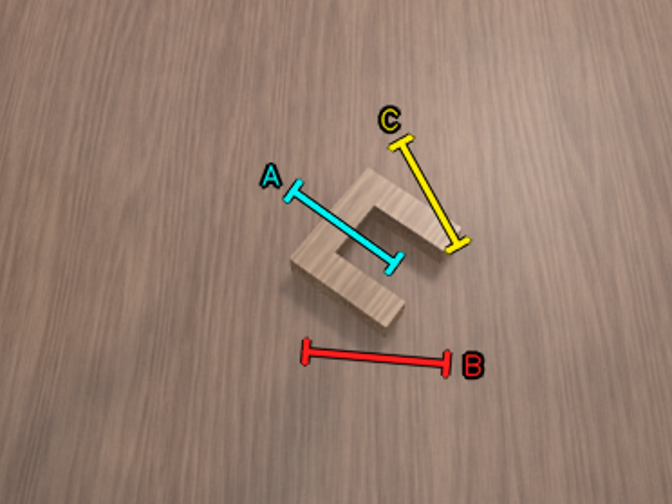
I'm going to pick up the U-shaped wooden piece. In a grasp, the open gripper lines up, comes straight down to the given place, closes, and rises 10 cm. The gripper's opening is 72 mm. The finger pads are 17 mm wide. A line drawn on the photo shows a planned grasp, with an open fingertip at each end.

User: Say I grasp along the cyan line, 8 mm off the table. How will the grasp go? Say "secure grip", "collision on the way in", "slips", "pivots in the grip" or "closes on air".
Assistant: secure grip
